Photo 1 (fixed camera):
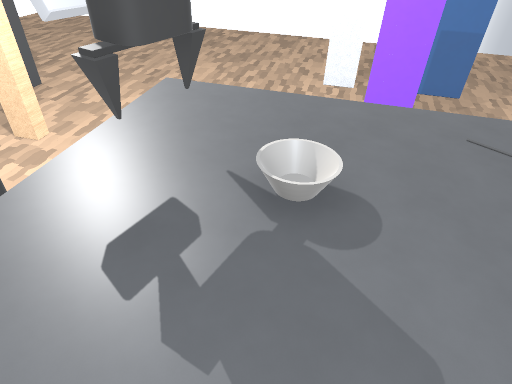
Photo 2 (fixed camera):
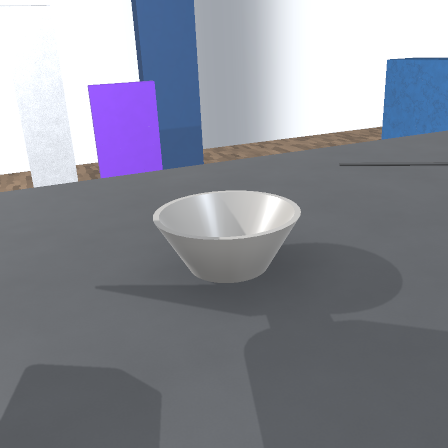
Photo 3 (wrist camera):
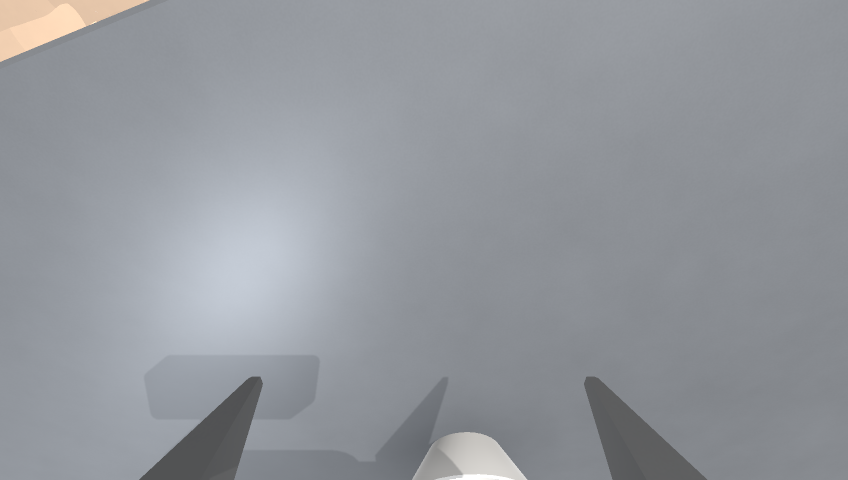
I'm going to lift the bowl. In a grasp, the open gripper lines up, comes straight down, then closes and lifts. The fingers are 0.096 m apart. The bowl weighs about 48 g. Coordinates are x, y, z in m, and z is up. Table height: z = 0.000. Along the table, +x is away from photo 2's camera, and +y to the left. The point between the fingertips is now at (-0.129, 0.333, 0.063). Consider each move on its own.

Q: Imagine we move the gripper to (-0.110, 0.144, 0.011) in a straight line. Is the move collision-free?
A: No.

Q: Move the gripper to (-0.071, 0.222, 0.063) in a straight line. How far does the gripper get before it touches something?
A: All the way

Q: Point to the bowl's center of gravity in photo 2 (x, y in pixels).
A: (227, 241)

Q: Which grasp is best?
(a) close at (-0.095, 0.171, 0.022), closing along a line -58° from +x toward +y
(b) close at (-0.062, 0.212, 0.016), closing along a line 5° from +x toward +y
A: (a)

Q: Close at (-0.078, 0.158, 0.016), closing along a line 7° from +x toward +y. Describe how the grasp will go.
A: It's held firmly, and lifts cleanly.

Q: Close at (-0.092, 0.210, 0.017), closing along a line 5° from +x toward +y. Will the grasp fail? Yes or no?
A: Yes

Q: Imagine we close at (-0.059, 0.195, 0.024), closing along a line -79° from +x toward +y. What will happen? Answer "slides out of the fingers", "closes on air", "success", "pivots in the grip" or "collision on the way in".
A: slides out of the fingers

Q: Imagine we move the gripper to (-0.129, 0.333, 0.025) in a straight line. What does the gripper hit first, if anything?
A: Nothing

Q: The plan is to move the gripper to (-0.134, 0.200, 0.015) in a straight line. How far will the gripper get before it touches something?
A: About 0.122 m

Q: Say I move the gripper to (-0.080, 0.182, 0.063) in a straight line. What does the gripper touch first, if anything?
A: Nothing

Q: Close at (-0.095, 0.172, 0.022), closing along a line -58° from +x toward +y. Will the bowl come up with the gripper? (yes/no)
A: yes

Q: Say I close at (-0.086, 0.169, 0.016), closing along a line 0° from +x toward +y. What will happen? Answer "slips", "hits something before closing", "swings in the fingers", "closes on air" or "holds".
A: holds

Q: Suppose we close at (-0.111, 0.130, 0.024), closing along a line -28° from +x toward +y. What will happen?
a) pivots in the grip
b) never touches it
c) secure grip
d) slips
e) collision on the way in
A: b

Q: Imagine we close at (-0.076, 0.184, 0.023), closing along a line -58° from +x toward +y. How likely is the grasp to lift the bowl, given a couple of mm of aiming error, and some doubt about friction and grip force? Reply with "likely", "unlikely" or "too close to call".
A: likely

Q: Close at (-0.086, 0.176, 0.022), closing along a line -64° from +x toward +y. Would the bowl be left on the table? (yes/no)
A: no
